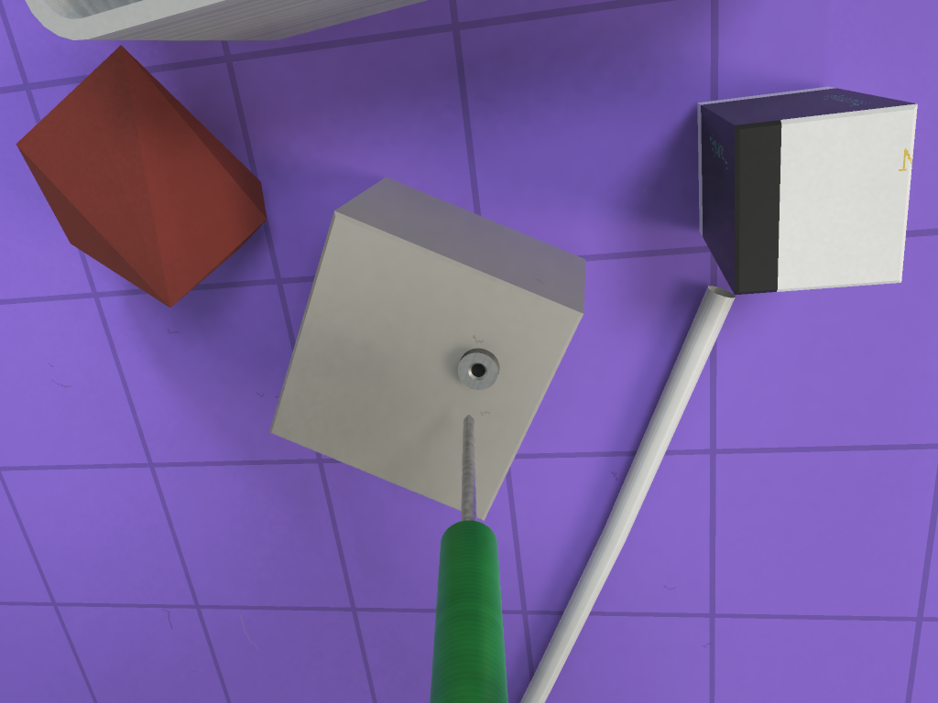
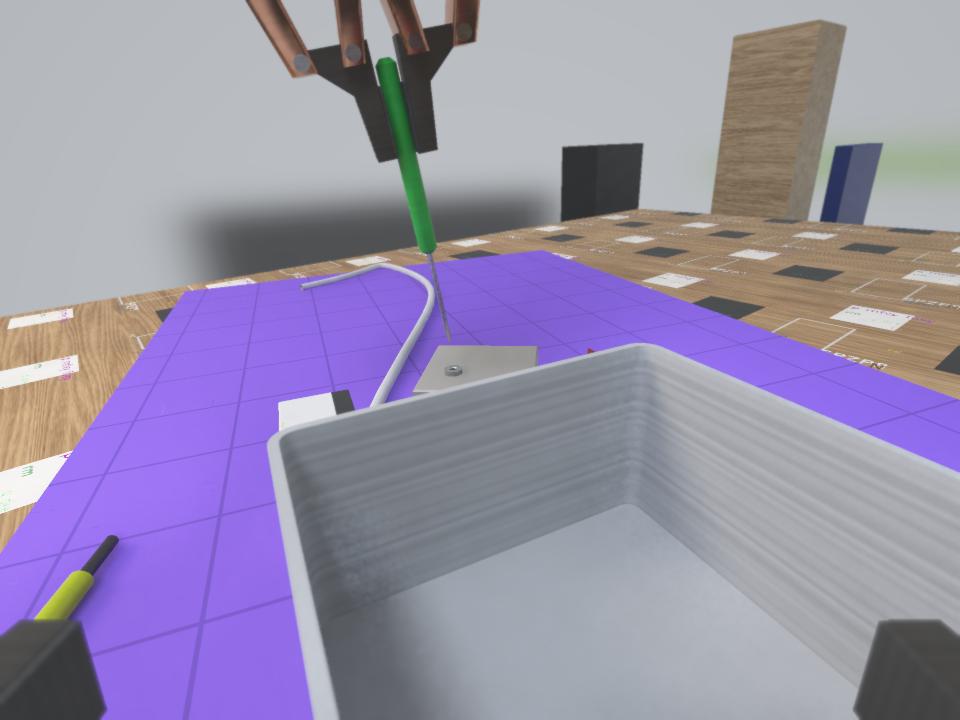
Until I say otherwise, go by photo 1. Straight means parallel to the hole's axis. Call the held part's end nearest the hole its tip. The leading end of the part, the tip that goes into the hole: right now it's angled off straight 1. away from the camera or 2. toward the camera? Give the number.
1

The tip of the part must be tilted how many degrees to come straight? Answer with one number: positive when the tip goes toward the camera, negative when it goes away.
+8°

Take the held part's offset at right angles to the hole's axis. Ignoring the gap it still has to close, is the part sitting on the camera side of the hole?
No

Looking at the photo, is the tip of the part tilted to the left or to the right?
To the left.

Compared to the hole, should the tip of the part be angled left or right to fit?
Right.

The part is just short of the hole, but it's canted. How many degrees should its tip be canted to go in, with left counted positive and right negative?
-7°

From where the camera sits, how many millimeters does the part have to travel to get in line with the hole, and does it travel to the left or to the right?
1 mm, to the left

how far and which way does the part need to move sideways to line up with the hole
1 mm left
